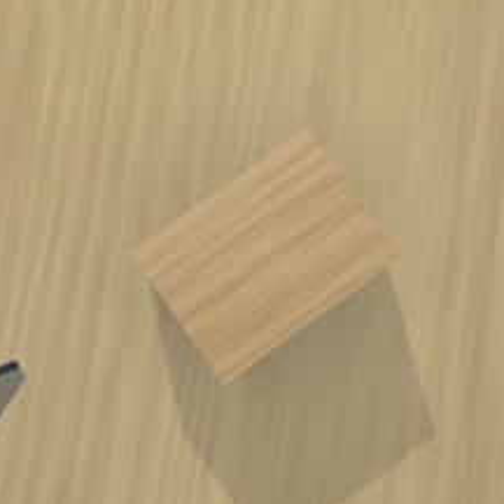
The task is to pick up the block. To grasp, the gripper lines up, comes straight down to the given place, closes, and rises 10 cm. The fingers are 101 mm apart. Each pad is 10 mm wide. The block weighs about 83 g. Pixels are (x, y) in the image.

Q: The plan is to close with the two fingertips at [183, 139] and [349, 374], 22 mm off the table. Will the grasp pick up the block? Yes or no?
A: Yes
